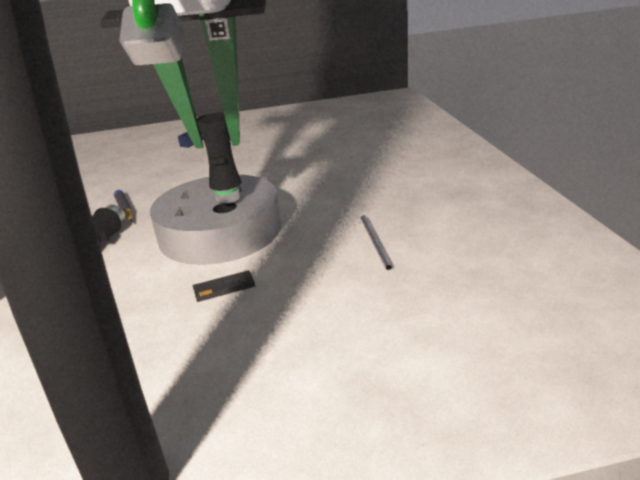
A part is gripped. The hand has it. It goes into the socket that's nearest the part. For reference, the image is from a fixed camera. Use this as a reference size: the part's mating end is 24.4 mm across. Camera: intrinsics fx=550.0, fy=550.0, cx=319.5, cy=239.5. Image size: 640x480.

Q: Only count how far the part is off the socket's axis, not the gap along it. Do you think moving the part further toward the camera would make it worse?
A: No
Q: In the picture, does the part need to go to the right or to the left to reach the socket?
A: It needs to go to the left.
